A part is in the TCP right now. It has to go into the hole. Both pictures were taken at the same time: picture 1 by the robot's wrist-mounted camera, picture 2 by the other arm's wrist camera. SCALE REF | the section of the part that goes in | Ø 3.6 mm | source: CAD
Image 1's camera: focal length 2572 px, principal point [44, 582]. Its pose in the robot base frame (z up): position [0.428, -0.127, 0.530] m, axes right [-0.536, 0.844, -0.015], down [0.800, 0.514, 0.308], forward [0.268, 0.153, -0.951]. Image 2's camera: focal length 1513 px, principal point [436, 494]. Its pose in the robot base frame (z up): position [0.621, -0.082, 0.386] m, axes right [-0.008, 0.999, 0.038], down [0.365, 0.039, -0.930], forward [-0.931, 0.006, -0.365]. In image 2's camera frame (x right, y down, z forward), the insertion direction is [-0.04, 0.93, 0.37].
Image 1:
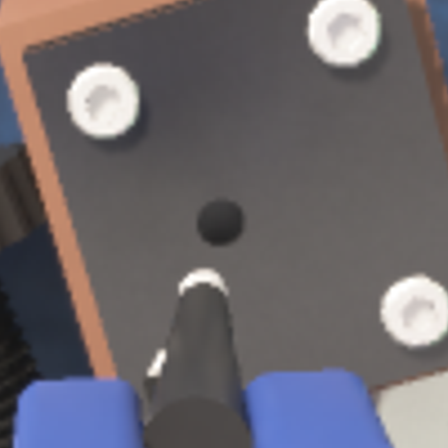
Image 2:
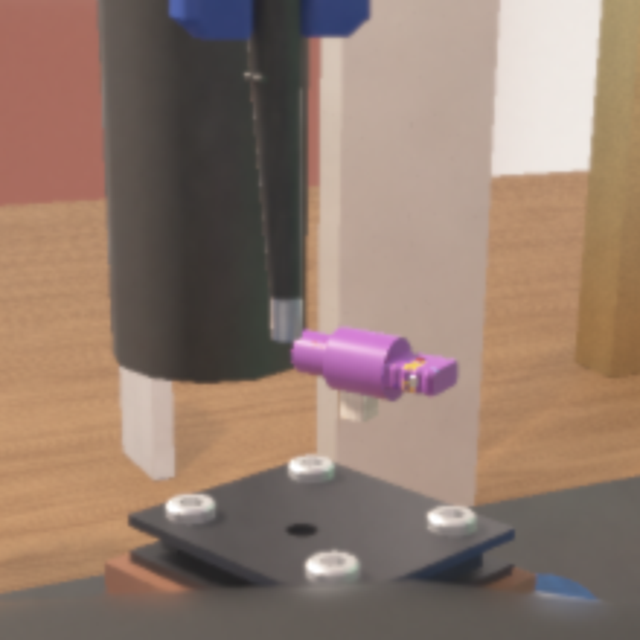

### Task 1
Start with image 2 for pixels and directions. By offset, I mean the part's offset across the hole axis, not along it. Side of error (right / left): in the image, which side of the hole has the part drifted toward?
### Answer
Left
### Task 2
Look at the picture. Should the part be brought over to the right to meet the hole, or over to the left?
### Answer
right
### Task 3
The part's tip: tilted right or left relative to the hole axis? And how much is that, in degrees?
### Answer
right, 3°
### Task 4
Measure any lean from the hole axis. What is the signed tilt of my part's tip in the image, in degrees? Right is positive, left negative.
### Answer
3°
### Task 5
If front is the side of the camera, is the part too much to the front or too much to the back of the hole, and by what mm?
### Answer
Too much to the front, 2 mm.
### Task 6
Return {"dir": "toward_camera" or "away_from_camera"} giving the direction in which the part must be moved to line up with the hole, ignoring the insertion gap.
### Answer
{"dir": "away_from_camera"}
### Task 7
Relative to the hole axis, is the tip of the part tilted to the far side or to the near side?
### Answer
far side
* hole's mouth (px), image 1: [221, 223]
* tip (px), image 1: [203, 293]
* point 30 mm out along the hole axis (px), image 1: [241, 295]
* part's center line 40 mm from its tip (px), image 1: [197, 428]
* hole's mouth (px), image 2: [302, 530]
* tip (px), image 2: [287, 337]
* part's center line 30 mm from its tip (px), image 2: [275, 64]
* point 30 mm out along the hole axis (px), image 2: [303, 285]
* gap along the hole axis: 25 mm
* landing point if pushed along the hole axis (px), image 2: [287, 536]
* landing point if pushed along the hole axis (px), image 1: [190, 234]
